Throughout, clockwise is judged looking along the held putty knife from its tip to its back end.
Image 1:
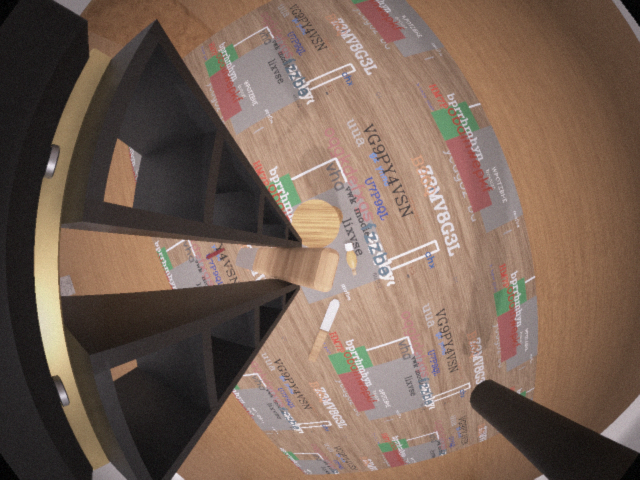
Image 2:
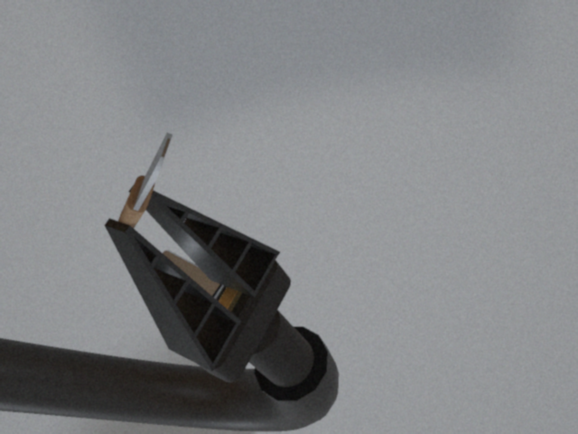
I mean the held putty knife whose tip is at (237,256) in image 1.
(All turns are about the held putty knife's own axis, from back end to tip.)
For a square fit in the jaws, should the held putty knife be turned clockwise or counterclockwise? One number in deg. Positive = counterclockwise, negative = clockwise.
-14.5
